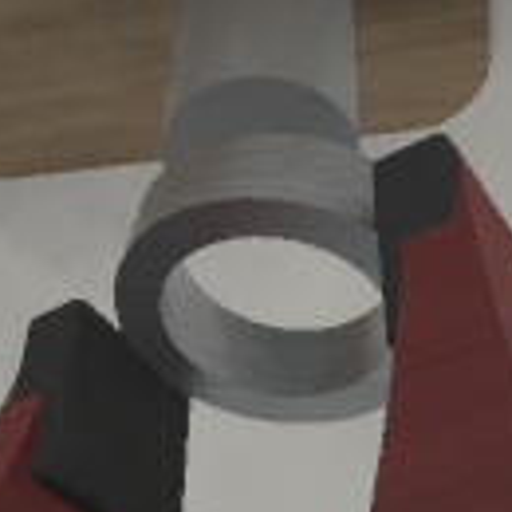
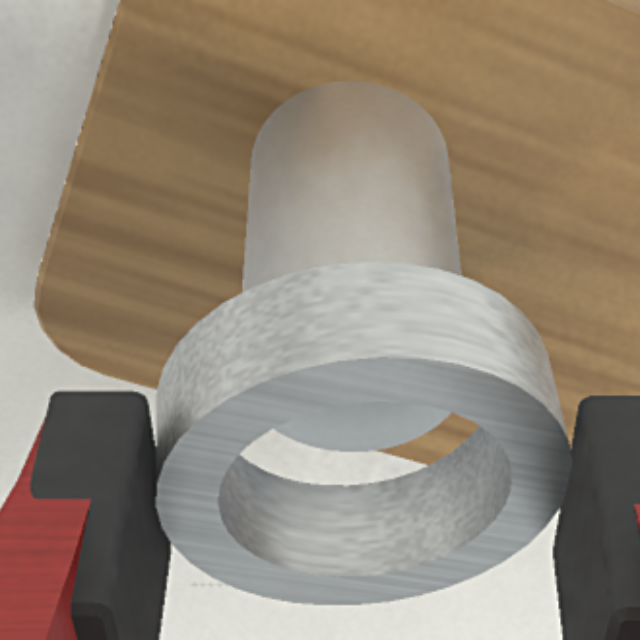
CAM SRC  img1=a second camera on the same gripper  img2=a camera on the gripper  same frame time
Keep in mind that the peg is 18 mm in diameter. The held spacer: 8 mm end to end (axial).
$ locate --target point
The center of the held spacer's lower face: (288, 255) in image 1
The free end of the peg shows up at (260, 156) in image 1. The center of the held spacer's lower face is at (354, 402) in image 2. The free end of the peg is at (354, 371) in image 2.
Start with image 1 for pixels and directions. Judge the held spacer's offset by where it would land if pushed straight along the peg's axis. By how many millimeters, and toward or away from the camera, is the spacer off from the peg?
4 mm away from the camera.
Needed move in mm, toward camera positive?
4 mm
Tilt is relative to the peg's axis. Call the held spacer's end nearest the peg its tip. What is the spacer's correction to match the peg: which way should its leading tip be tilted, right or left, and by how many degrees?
Left, 7 degrees
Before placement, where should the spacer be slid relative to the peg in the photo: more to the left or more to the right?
It should be slid more to the left.
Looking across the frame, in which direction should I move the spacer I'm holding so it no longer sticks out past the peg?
To the left.
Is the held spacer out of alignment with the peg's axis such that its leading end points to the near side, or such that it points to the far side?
Far side
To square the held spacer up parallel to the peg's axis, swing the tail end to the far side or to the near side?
Far side
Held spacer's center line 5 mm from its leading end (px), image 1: (280, 296)
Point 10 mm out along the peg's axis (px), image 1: (257, 236)
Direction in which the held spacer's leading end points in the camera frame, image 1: [0.15, -0.71, 0.69]
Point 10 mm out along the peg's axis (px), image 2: (355, 466)
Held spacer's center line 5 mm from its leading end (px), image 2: (361, 459)
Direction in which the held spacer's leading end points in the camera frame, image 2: [-0.10, -0.80, 0.60]
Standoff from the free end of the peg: 0.8 cm
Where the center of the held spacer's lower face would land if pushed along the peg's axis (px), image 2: (353, 323)
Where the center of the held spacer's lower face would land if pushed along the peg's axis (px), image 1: (289, 189)
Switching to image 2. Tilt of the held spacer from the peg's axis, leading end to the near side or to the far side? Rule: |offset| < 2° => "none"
Near side
